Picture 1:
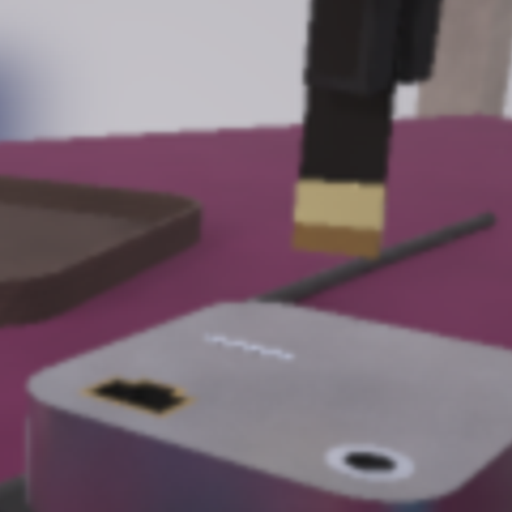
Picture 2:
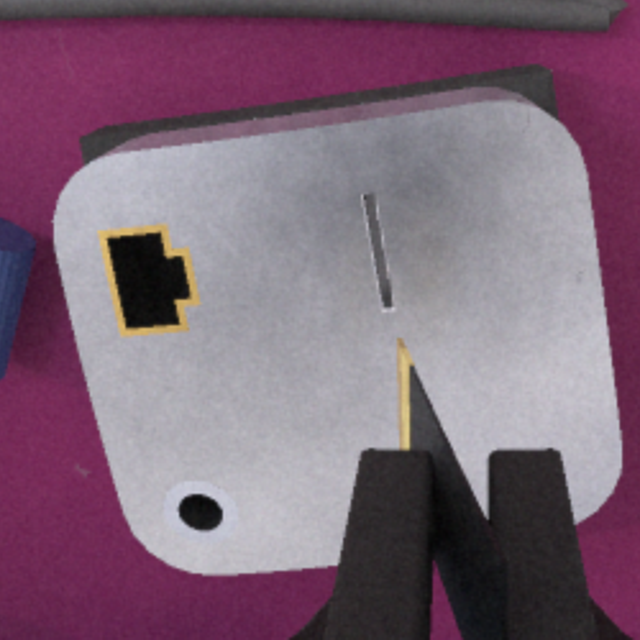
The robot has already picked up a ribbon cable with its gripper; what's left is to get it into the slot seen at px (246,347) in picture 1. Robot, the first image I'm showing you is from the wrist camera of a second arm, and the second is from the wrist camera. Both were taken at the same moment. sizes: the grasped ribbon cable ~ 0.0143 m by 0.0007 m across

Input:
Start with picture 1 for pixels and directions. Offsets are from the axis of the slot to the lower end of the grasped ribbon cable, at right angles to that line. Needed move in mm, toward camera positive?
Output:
-5.2 mm
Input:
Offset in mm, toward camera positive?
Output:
5.2 mm
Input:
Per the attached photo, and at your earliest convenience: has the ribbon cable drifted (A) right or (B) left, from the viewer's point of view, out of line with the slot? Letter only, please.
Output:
A
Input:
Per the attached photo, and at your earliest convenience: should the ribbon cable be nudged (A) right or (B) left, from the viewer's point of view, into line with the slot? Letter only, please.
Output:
B
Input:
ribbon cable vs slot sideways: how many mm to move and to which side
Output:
11.4 mm, left
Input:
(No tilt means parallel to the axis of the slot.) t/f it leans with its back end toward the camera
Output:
false
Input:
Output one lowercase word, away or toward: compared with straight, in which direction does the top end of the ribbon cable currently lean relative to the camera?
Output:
away
